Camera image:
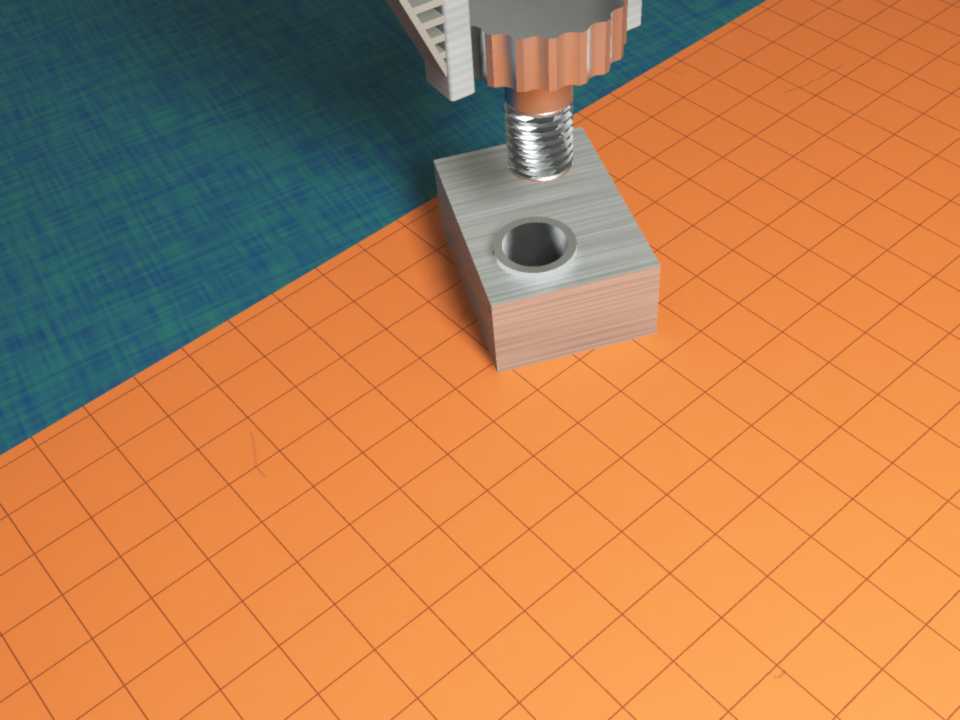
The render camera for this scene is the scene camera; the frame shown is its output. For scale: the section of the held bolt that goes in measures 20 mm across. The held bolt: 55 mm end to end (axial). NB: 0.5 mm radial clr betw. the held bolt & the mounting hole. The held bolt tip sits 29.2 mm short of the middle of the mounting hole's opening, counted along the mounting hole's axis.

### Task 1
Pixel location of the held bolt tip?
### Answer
(540, 164)
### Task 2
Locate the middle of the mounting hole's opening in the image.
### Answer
(534, 244)
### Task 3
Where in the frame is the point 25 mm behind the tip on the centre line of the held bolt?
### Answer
(538, 91)
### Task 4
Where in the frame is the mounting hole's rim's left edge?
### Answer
(501, 245)
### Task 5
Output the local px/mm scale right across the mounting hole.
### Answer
3.2
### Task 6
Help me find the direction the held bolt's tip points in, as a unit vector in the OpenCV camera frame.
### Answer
[0.06, 0.69, 0.72]
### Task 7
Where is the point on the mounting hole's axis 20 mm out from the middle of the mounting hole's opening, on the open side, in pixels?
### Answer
(532, 194)
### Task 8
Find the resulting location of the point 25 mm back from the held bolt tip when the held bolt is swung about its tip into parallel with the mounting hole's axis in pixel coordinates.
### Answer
(537, 93)
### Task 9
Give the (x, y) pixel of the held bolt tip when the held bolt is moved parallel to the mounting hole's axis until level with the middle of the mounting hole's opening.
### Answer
(543, 237)
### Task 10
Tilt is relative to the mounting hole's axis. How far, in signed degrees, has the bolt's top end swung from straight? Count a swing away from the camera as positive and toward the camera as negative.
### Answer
+2°
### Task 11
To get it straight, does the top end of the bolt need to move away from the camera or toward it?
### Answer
Toward
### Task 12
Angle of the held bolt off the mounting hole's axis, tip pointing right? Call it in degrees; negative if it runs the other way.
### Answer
-1
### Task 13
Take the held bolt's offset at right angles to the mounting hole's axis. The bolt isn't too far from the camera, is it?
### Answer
Yes, it is.
